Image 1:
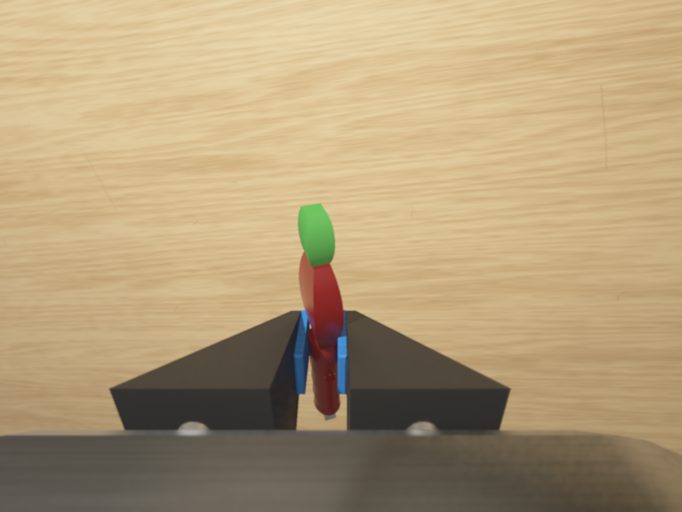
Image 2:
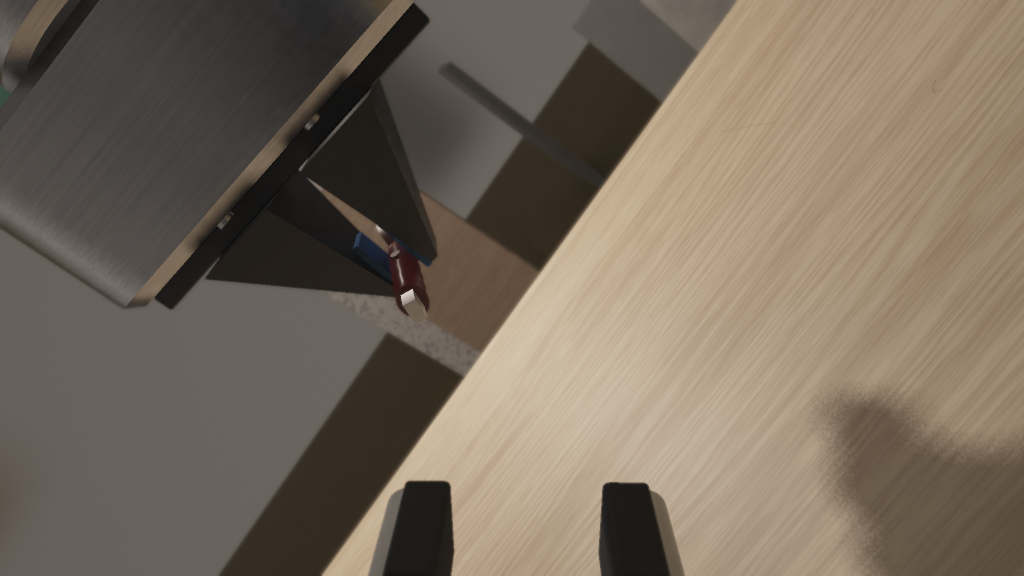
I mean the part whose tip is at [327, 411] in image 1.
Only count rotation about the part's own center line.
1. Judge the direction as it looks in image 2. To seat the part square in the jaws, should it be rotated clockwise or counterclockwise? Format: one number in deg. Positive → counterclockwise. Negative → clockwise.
18

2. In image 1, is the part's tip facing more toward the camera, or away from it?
Away

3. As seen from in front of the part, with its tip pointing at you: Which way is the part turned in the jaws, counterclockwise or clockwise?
Clockwise
